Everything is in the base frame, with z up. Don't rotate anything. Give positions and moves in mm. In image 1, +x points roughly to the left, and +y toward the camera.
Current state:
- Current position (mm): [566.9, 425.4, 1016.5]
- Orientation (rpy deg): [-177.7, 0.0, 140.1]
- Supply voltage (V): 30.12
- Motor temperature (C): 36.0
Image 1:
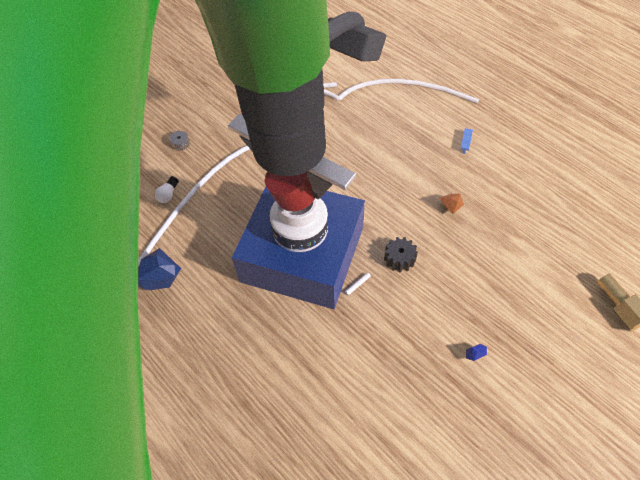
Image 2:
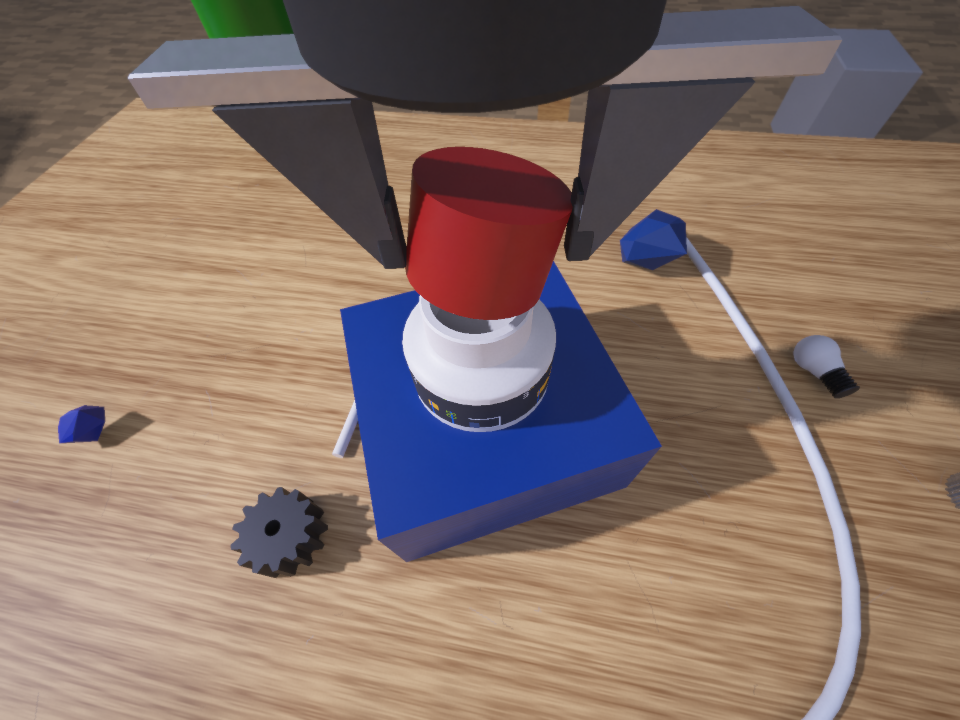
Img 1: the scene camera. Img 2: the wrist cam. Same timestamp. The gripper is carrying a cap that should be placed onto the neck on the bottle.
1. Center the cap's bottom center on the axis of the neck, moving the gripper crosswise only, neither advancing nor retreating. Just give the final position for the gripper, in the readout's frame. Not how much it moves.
[568.0, 426.9, 1016.5]
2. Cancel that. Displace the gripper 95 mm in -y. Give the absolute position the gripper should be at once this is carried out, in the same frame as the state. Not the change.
[566.9, 330.4, 1016.5]
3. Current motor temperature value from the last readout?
36.0 C
